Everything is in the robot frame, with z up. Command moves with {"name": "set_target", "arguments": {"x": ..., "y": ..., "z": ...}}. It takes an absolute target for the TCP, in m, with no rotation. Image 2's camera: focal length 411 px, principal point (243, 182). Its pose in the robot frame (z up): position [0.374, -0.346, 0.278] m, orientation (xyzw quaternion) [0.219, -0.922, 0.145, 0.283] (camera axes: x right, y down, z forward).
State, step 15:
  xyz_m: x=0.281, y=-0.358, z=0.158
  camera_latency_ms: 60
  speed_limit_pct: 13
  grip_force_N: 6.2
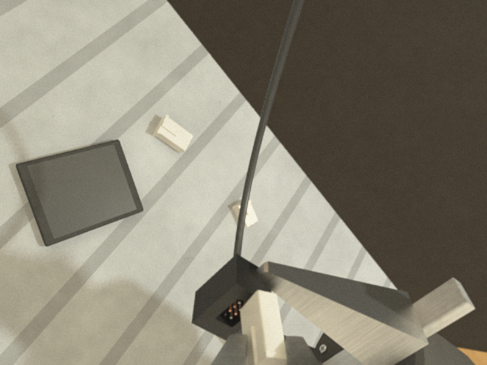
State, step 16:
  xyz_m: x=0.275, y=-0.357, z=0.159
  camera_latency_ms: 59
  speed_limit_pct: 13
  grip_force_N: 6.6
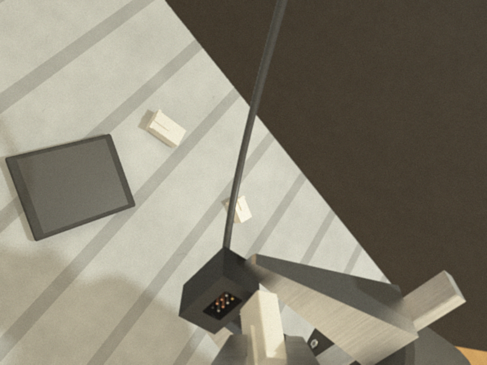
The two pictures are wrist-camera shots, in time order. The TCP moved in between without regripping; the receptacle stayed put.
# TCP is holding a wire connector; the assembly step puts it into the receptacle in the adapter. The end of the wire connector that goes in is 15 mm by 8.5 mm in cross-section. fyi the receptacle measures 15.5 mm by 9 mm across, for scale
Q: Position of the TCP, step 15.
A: x=0.281, y=-0.358, z=0.158
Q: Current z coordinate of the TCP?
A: 0.159
